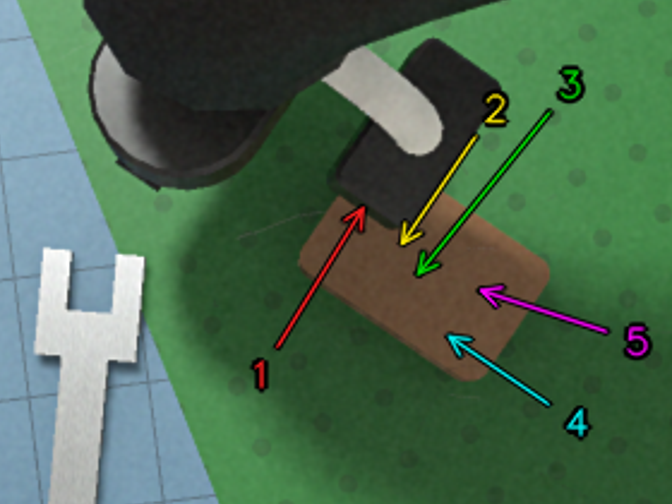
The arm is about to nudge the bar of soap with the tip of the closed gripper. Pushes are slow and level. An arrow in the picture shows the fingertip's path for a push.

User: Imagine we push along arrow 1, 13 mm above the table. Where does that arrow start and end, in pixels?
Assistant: From (277, 347) to (362, 208)

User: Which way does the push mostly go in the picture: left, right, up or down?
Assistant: up

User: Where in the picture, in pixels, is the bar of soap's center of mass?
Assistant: (422, 268)

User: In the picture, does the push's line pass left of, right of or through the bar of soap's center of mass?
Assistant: Left of it

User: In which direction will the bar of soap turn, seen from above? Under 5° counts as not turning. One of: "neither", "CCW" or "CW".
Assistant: CW
